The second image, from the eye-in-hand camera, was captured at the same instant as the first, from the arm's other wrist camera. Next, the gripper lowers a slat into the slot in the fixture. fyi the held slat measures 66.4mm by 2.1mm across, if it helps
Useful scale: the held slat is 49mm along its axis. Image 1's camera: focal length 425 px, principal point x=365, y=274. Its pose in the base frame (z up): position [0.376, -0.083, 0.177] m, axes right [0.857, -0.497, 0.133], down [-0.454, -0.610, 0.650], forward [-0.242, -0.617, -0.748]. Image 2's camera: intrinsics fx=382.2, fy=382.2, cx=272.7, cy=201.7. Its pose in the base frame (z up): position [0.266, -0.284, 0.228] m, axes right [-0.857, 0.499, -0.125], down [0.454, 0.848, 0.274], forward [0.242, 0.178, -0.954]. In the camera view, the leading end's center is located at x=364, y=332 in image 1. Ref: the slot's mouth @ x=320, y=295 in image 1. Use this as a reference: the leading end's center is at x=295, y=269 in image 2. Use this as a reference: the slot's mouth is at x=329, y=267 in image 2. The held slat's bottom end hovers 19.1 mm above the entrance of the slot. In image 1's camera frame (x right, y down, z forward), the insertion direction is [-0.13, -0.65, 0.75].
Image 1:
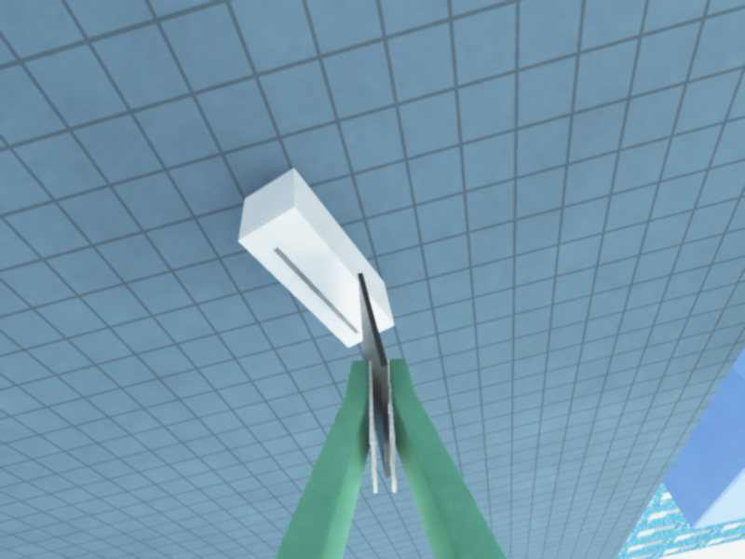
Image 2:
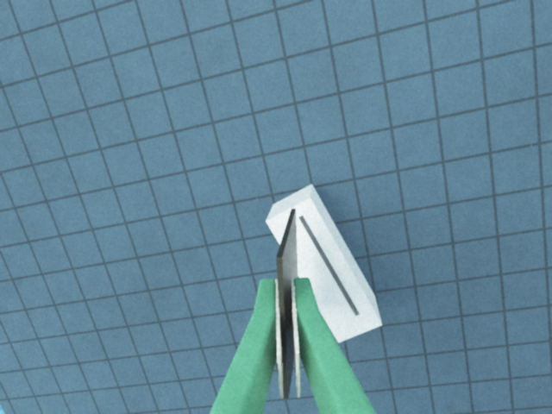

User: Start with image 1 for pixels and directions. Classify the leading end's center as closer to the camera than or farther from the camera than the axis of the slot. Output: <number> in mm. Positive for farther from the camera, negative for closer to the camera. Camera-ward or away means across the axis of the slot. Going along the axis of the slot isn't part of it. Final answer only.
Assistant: 8
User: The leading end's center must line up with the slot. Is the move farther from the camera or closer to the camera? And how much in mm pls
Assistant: closer, 8 mm
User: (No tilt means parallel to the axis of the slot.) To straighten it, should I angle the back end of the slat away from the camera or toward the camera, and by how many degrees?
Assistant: Away from the camera, 4.5 degrees
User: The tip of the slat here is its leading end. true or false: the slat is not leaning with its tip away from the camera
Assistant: false
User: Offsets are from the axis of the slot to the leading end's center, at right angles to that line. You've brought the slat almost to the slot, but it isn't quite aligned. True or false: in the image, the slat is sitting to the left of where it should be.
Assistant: False
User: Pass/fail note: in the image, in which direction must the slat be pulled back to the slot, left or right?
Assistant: Left
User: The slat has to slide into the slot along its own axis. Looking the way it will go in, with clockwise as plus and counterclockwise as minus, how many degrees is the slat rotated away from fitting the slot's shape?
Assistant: +28.1°
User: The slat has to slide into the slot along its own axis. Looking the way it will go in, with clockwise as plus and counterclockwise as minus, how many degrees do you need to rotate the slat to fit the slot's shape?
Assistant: -28.1°
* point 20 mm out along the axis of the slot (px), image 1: x=323, y=327
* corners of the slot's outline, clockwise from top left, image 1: x=272, y=250, x=278, y=247, x=359, y=332, x=355, y=334
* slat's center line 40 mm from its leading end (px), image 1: x=381, y=407
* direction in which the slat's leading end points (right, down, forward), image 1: [-0.16, -0.58, 0.79]
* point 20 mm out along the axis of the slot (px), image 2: x=330, y=284
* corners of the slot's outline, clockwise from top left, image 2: x=298, y=217, x=302, y=215, x=359, y=314, x=355, y=316
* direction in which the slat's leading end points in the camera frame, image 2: [0.16, -0.35, 0.92]
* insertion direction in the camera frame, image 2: [0.12, -0.27, 0.95]
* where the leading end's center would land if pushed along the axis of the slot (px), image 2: x=298, y=253
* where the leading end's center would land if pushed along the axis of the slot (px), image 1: x=358, y=302
